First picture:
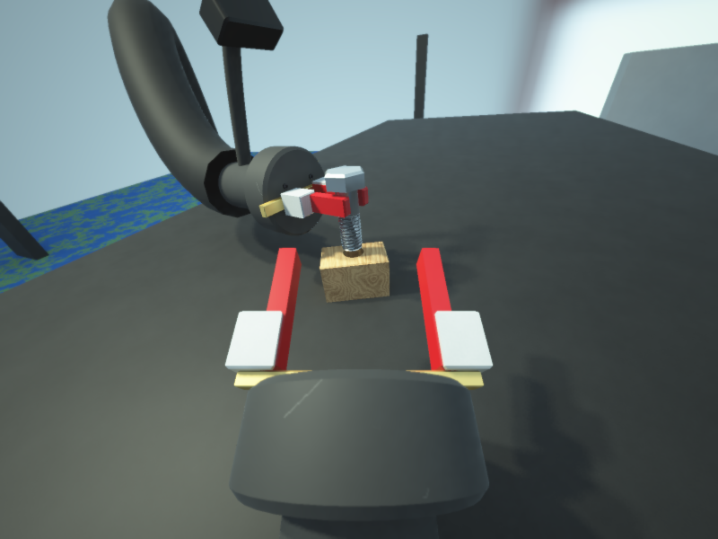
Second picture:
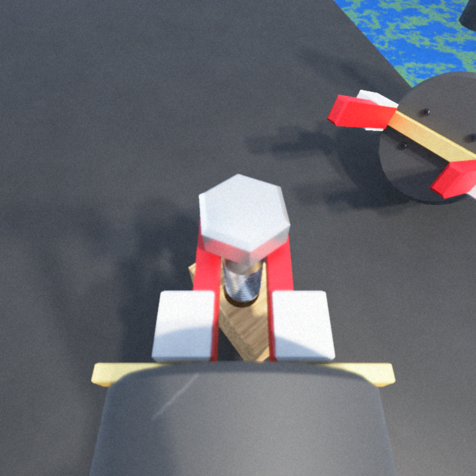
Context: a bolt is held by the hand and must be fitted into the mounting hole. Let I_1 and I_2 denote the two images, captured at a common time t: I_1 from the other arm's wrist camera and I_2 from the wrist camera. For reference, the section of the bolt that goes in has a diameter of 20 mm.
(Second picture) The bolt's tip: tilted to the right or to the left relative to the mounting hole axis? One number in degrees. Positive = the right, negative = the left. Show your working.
Tip at (243, 285)
50 mm back along its center line: (243, 237)
If it were straight, that would be at (245, 235)
The difference has a component of 2.0 px to the left
At about 2.4 px/mm, that's 2.0 / 2.4 = 0.8 mm
Its top leans asin(0.8 / 50) = 1° that way, so its tip points to the right
Answer: 1
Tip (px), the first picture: (352, 246)
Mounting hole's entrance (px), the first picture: (353, 252)
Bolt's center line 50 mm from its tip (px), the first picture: (346, 195)
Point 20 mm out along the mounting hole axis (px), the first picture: (351, 233)
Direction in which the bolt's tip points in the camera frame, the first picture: [0.08, 0.83, 0.55]
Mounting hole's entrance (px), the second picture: (241, 290)
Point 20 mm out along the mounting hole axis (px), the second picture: (242, 274)
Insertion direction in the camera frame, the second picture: [-0.02, 0.54, 0.84]
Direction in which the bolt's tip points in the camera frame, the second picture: [0.00, 0.53, 0.85]
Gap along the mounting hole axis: 6.2 mm
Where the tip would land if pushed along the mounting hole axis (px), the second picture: (243, 290)
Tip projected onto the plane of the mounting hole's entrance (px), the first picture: (352, 252)
